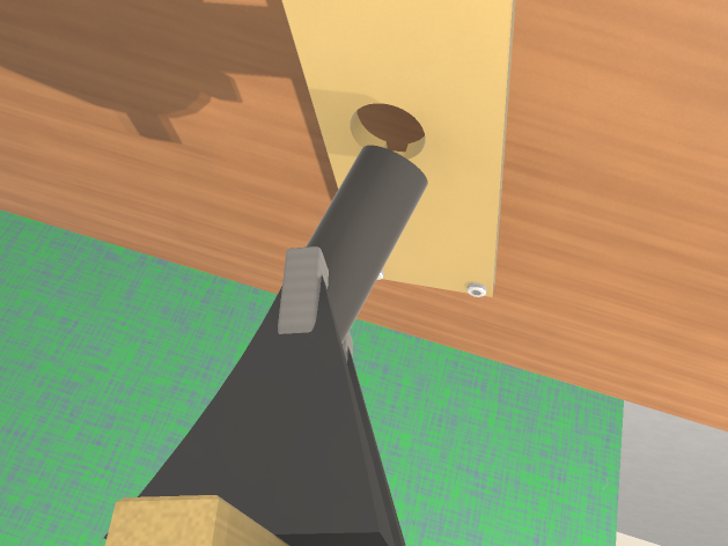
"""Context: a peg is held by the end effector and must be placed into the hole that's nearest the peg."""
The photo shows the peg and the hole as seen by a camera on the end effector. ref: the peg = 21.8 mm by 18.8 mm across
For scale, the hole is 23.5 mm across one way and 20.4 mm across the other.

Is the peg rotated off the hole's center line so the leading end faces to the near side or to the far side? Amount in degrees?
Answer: 18 degrees to the near side

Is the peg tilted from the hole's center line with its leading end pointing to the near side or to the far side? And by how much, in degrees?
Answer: 18 degrees to the near side

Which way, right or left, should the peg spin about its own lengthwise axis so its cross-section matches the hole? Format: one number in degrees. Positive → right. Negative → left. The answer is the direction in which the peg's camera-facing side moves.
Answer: 0

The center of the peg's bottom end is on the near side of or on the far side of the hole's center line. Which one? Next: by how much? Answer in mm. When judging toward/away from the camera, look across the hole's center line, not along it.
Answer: 1.4 mm to the near side

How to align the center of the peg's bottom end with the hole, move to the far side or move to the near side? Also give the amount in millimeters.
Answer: 1.4 mm to the far side

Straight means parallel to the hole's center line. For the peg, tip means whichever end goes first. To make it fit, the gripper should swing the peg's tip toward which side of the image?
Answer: Left
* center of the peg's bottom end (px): x=394, y=167
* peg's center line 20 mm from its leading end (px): x=356, y=235
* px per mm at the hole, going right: 3.8
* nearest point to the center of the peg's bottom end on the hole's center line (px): x=376, y=165
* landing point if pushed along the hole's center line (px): x=404, y=136
